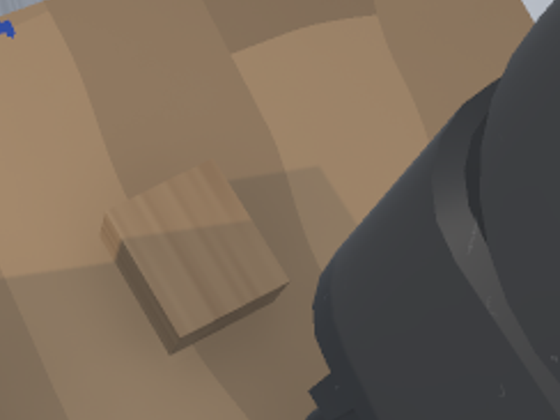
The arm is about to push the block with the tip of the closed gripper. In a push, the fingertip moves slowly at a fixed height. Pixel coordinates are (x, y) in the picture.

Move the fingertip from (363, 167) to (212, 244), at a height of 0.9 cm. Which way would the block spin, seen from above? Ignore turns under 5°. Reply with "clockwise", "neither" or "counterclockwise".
neither
